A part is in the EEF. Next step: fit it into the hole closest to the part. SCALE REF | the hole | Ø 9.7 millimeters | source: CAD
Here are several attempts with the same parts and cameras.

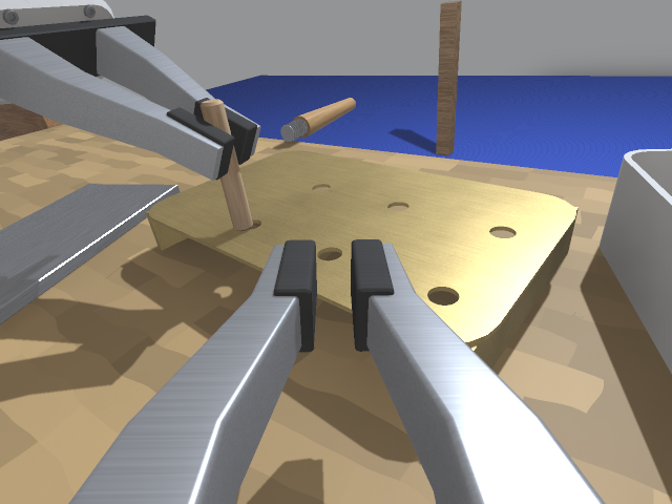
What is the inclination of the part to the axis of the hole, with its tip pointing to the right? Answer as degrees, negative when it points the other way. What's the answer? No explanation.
1
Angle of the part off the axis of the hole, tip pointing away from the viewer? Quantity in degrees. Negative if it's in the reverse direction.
-1
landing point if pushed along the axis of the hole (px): (243, 228)

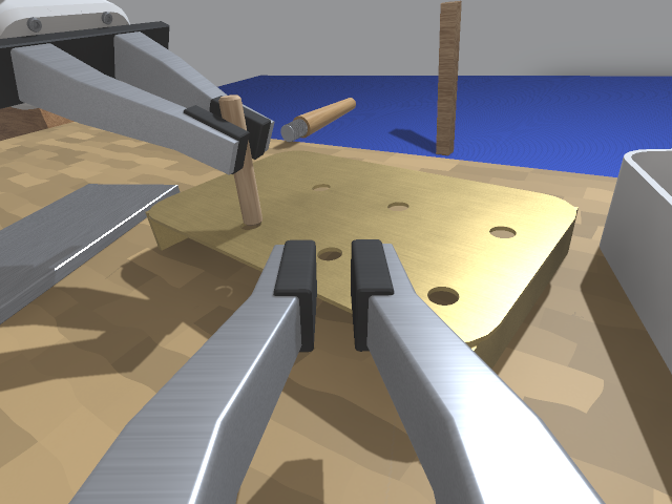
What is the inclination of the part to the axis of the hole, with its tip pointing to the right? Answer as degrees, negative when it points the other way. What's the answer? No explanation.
-2
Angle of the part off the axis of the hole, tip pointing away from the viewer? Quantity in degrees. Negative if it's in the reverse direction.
-3
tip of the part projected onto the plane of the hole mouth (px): (253, 223)

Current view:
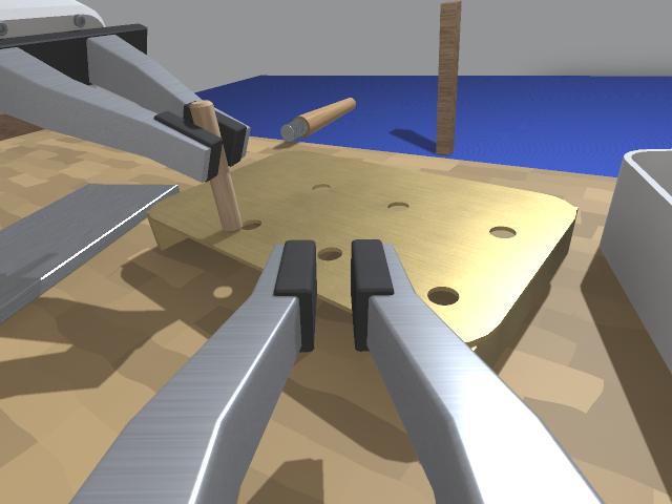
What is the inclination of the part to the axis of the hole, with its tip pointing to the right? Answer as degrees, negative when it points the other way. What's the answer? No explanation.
0
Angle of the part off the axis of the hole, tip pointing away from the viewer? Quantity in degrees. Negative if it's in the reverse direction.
0
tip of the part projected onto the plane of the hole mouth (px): (233, 229)

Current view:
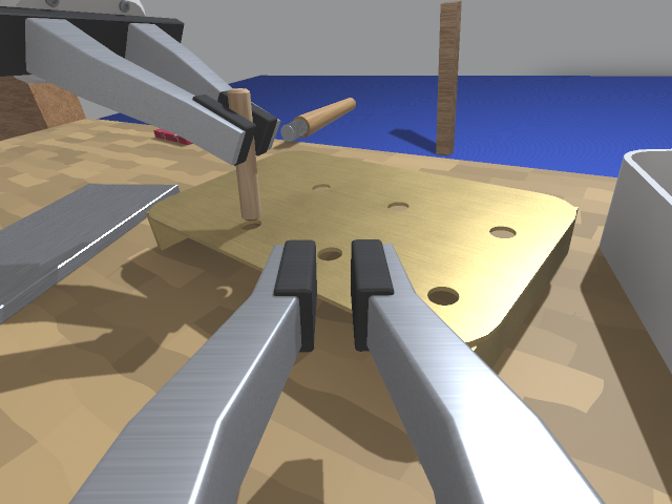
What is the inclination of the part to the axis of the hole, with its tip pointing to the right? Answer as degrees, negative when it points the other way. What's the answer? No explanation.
-6
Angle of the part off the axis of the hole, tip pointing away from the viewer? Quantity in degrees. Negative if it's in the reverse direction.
-3
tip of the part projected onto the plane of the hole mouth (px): (252, 223)

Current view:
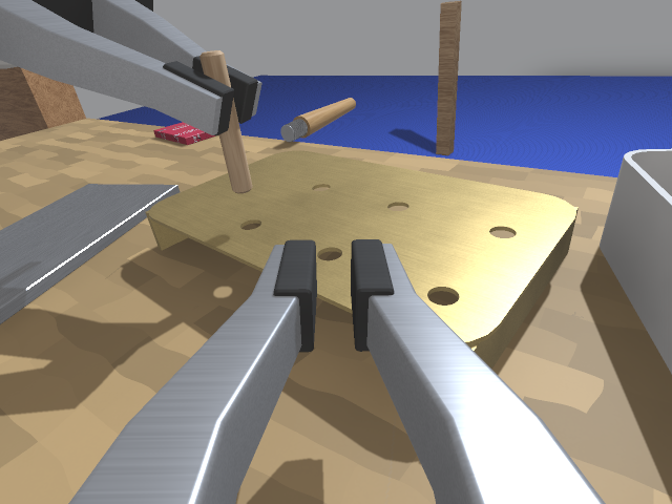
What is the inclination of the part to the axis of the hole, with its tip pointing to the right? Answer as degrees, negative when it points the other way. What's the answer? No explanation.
0
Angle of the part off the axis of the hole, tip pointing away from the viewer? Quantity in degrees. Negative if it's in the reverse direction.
0
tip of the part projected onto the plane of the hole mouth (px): (250, 224)

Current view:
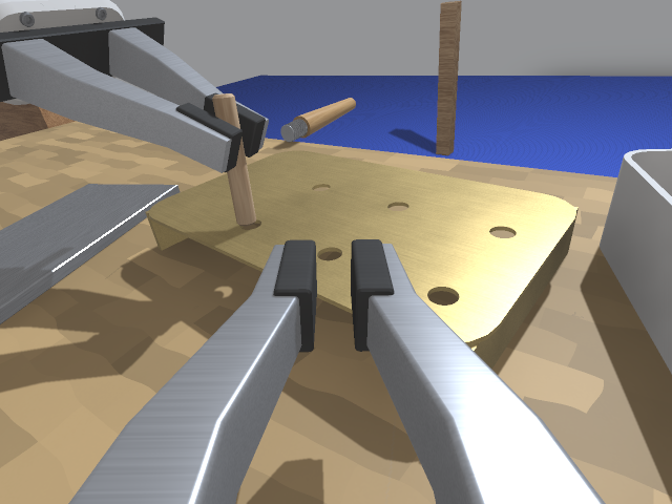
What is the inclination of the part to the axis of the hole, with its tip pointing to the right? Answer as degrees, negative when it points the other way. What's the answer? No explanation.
-2
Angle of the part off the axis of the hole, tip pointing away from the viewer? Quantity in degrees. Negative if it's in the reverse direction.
-6
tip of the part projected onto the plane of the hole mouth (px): (247, 226)
